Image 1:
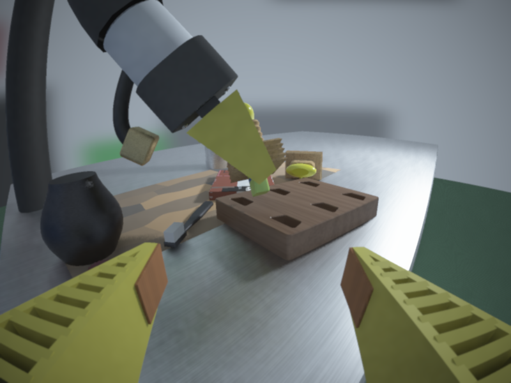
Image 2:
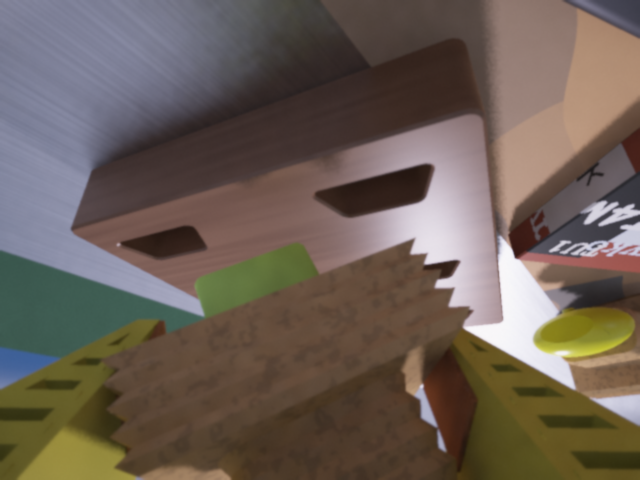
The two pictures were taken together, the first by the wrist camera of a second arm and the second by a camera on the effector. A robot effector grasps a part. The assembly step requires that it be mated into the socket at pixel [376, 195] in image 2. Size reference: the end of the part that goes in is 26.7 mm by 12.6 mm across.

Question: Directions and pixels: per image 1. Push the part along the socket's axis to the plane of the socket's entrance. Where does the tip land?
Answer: [261, 209]
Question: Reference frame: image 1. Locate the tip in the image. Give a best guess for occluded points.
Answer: [261, 193]
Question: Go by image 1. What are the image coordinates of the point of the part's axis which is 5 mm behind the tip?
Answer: [259, 187]
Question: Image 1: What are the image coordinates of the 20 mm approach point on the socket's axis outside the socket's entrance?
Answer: [241, 180]
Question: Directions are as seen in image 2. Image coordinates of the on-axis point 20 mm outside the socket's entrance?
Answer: [382, 273]
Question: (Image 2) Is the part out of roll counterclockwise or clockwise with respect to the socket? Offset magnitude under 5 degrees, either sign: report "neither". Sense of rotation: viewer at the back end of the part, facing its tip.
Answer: Clockwise
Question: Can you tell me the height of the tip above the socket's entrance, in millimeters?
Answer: 14.9
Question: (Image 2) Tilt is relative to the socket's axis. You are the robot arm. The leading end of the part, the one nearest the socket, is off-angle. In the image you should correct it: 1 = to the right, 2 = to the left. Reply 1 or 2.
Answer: 1
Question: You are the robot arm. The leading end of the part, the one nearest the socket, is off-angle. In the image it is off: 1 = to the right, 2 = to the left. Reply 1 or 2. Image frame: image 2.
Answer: 2
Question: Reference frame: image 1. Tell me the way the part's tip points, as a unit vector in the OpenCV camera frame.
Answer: [0.24, 0.97, -0.10]
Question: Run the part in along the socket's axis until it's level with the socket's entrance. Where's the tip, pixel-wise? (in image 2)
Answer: [257, 221]
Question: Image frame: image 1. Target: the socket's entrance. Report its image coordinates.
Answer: [242, 200]
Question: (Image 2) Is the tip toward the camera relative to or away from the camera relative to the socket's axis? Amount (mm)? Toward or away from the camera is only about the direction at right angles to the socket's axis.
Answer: 12.0 mm away
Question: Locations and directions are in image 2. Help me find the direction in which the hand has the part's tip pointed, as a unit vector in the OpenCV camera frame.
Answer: [-0.41, -0.73, 0.55]
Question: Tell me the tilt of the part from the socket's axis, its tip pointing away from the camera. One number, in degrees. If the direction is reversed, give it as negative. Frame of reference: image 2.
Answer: +8.1
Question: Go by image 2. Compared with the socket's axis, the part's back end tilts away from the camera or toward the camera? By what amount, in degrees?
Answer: 8.1 degrees toward
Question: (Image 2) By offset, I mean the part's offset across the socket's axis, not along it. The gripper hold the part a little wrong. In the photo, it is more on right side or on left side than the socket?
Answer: Left side
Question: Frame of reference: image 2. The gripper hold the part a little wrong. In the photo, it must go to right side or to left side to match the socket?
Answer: Right side
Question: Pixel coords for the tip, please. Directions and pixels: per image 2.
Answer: [252, 273]
